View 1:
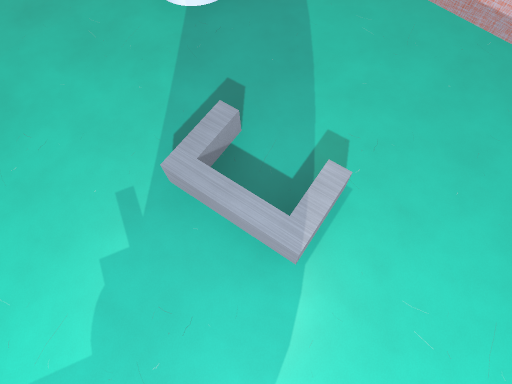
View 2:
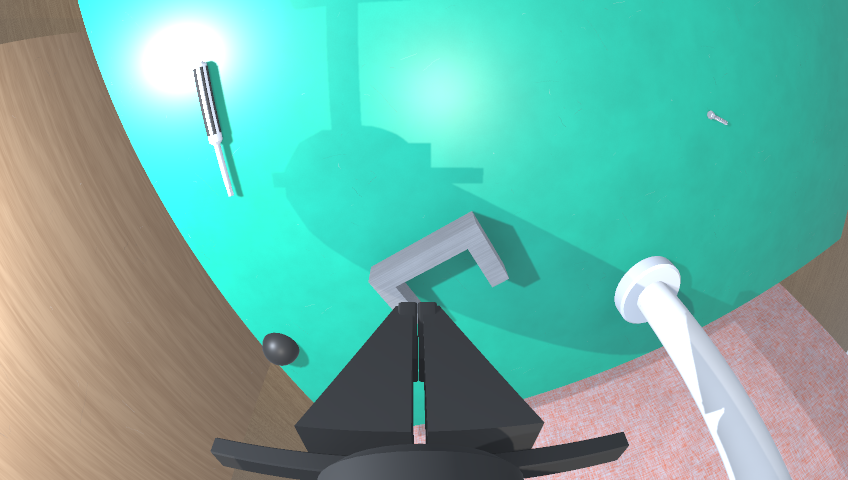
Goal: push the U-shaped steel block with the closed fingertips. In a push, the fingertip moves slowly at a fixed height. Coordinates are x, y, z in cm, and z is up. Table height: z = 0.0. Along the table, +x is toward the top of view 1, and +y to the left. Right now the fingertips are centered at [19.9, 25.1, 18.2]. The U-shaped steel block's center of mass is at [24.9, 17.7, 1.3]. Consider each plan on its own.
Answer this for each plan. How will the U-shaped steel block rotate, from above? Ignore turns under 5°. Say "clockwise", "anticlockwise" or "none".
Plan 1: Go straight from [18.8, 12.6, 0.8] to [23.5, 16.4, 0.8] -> none
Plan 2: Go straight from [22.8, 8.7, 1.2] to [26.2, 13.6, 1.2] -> anticlockwise
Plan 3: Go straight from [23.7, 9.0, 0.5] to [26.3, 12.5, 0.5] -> anticlockwise
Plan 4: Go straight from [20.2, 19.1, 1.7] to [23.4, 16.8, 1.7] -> anticlockwise
